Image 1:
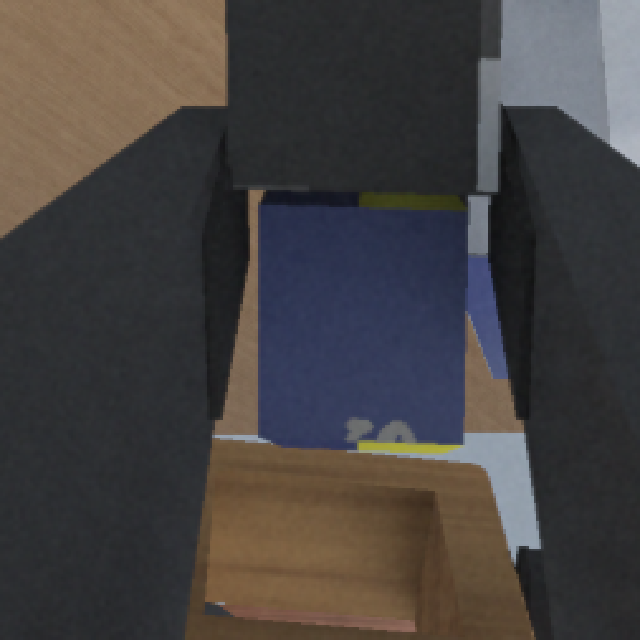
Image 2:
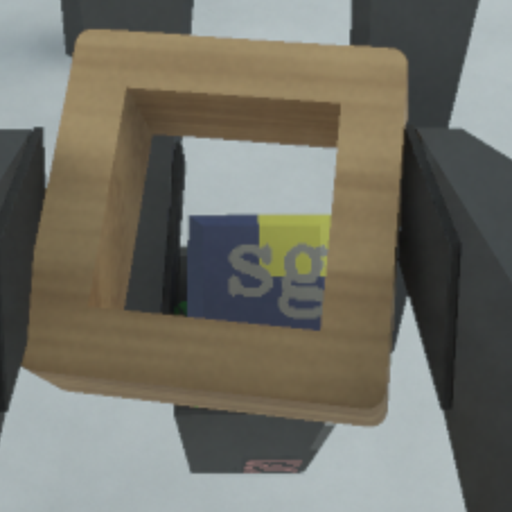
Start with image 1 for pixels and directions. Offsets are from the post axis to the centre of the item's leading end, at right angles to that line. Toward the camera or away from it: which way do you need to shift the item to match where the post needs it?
Away
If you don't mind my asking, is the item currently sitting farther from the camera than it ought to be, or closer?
closer
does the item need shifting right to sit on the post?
yes
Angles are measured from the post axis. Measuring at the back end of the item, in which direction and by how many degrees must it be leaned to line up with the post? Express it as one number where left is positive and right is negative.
-8°
